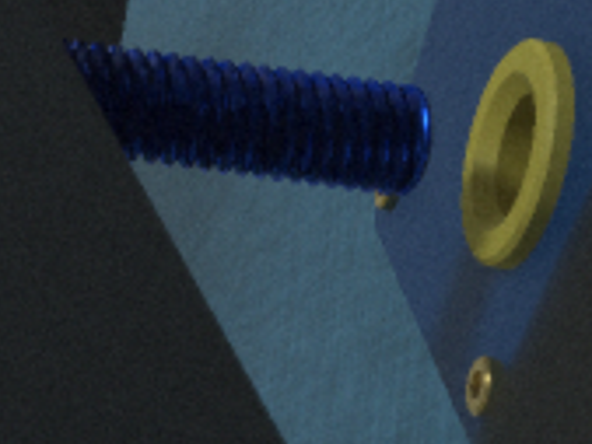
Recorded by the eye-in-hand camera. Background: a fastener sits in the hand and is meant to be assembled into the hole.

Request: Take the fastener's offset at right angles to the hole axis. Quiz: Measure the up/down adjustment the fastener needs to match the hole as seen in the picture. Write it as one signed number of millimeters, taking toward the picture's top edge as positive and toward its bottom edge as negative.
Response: +0.6 mm
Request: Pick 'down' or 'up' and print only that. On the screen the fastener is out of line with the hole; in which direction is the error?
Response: down
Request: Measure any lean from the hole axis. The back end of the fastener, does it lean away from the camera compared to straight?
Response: No
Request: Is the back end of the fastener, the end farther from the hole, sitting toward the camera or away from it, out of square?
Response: Toward the camera
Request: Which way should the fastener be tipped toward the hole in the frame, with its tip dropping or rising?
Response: dropping
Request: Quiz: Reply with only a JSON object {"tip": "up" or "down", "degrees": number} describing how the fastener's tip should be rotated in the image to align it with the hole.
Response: {"tip": "down", "degrees": 4}
